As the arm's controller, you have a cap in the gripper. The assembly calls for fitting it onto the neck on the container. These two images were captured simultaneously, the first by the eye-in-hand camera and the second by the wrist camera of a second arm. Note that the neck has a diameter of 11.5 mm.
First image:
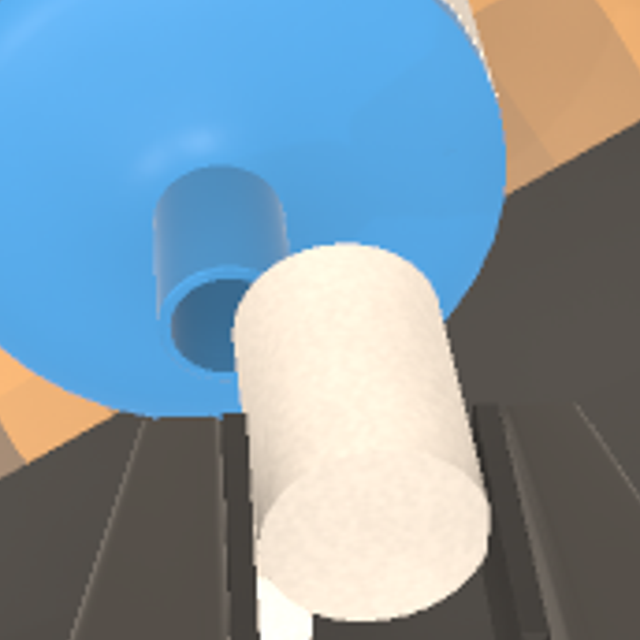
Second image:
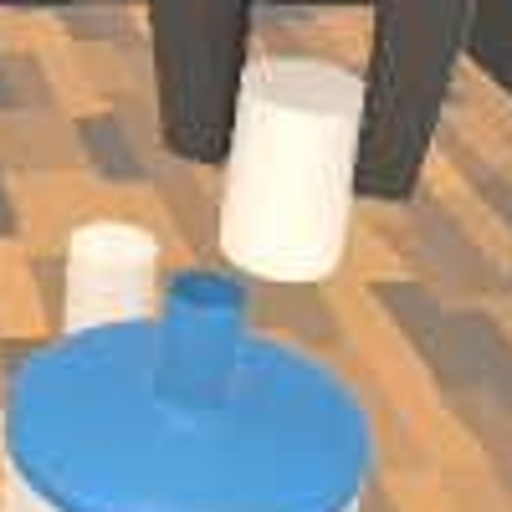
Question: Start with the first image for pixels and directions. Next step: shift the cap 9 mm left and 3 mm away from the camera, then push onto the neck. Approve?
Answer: Not yet. Tilt the cap's back end 3 degrees toward the camera, pivoting on its leading end. Then make that move, and push it straight on.
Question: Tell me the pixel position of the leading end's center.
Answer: (336, 327)
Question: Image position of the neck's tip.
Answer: (227, 326)
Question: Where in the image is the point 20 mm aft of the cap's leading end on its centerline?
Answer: (368, 498)
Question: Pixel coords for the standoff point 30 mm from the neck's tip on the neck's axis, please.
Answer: (248, 571)
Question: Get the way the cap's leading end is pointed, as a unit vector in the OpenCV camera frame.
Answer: [-0.11, -0.64, 0.76]
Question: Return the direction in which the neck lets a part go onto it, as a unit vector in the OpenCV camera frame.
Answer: [-0.08, -0.61, 0.79]
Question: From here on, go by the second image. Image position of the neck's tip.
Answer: (205, 289)
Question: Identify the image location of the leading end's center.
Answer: (279, 248)
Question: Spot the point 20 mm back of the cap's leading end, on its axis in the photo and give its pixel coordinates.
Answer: (301, 115)
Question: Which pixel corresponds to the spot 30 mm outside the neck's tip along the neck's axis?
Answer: (231, 83)
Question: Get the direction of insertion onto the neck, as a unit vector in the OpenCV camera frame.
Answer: [-0.02, 0.81, 0.58]
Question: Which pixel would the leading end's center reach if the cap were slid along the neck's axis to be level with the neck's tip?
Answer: (272, 290)
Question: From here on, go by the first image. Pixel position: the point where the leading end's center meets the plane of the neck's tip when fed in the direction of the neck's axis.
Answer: (329, 280)
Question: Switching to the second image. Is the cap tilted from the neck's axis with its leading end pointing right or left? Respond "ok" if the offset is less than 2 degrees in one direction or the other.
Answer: ok
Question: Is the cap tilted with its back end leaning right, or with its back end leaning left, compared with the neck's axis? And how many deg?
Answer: right, 1 degree
